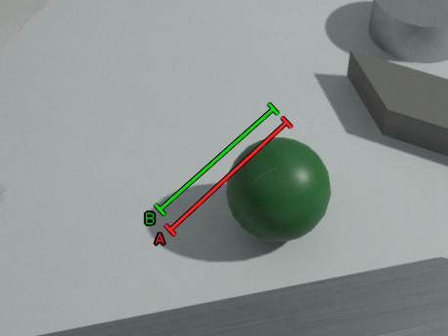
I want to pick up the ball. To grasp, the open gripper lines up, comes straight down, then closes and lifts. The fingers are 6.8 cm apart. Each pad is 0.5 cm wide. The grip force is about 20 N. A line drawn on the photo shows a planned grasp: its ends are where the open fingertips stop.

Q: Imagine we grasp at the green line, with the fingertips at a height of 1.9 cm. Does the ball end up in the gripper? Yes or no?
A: No
